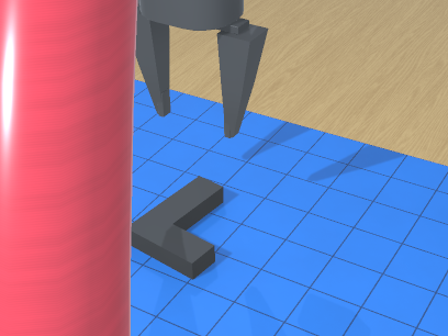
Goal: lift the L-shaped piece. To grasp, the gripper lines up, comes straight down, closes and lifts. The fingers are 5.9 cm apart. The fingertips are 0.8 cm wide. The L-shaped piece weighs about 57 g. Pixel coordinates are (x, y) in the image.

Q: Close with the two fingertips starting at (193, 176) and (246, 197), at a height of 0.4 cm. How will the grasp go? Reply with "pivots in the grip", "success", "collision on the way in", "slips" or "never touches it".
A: never touches it
